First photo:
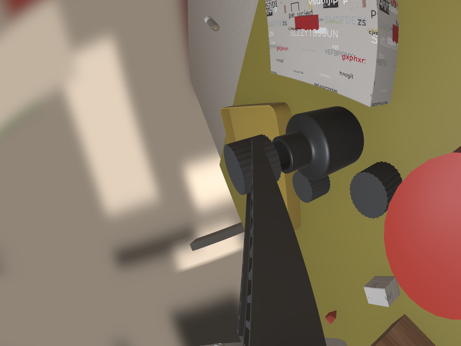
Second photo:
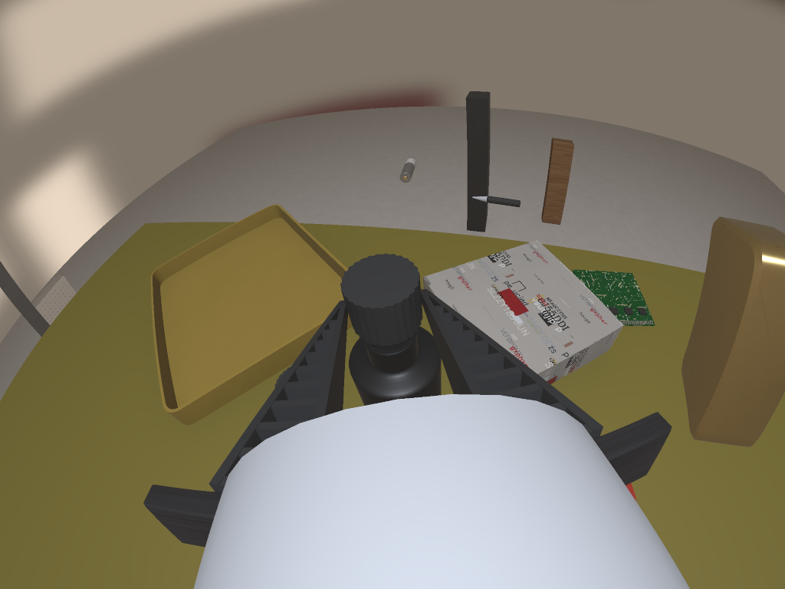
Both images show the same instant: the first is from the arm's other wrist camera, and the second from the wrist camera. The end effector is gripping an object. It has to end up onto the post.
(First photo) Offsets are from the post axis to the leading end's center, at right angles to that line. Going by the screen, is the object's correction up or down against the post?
The correction is down on the screen.
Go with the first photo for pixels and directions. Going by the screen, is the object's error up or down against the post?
The error is up on the screen.
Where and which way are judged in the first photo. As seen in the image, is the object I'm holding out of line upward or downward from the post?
upward
